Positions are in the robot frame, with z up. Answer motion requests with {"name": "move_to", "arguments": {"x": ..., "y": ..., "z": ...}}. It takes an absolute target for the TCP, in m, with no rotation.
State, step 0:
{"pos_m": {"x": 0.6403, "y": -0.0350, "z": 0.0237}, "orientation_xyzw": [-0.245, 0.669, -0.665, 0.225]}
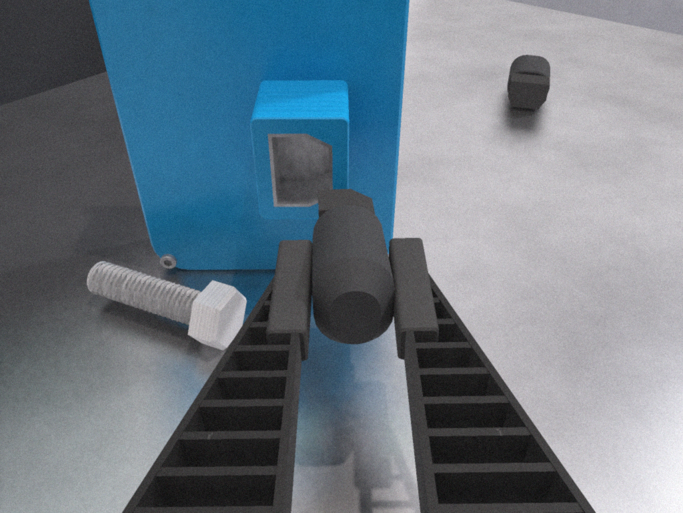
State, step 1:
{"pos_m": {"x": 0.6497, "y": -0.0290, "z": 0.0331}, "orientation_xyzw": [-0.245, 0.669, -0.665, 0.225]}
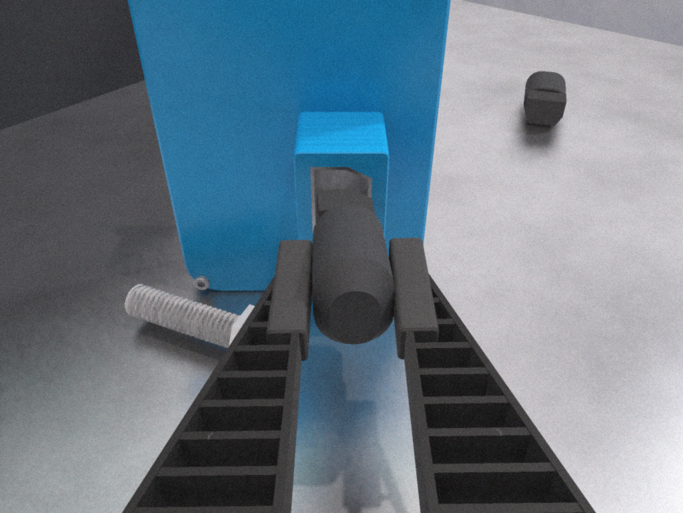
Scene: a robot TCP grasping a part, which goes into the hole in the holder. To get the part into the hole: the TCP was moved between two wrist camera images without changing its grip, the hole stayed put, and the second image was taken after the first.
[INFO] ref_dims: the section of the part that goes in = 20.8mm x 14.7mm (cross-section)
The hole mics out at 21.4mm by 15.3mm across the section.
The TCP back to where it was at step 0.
{"name": "move_to", "arguments": {"x": 0.6403, "y": -0.0350, "z": 0.0237}}
